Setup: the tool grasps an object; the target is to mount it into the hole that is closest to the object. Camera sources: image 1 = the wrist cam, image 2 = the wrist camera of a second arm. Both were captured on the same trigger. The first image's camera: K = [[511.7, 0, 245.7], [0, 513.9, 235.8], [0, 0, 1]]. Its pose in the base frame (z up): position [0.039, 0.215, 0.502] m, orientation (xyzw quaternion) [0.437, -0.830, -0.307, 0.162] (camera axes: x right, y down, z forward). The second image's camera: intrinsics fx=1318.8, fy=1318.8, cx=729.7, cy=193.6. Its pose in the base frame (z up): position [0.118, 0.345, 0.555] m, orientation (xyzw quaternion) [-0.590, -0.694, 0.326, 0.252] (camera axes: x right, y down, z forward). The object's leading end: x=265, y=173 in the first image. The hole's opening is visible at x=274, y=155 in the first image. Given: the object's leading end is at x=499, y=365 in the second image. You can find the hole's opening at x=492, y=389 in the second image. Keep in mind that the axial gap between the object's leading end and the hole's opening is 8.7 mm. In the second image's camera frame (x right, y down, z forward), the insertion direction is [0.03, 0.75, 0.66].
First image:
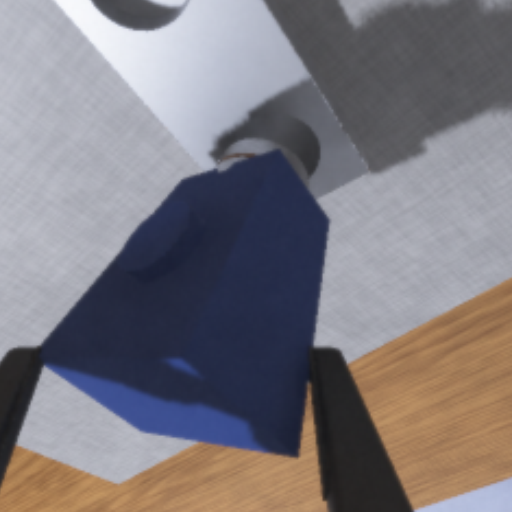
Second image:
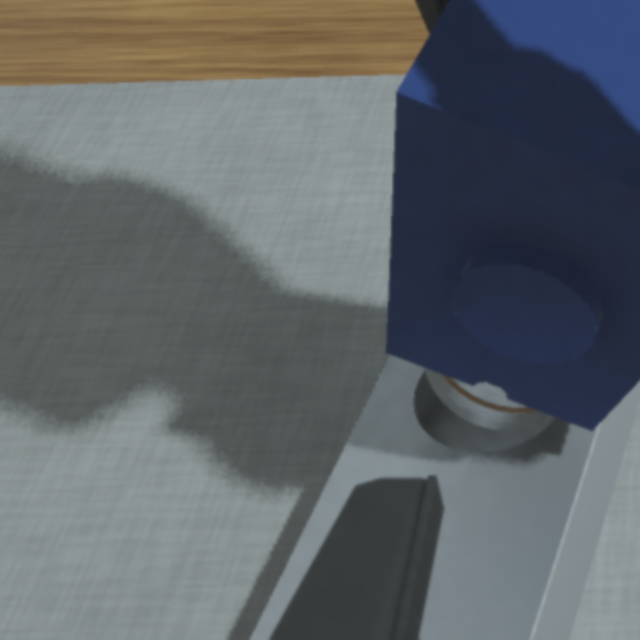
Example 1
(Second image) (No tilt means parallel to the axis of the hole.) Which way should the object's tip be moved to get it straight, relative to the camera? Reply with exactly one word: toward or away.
toward

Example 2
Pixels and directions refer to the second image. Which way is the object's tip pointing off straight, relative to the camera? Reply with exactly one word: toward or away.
away

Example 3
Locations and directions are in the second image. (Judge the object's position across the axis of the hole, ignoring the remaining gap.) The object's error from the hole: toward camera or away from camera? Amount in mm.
Toward camera, 2.3 mm.

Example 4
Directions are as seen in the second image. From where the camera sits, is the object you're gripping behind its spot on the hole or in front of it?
In front

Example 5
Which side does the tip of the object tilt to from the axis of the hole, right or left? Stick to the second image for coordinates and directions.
left

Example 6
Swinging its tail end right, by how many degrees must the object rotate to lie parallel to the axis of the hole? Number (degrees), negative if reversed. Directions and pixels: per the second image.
-19.7

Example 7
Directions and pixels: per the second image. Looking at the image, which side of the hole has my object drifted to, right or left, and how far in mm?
Right, 2.6 mm

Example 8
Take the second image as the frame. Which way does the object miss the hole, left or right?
right
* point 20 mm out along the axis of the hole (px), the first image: x=277, y=189
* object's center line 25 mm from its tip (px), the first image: x=239, y=229
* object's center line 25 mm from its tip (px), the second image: x=531, y=291
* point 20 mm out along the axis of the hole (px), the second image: x=476, y=321
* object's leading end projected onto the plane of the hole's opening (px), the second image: x=506, y=394
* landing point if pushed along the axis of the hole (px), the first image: x=265, y=158

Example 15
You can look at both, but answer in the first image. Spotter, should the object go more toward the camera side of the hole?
Yes

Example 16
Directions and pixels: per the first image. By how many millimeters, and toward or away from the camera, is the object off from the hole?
0.9 mm away from the camera.
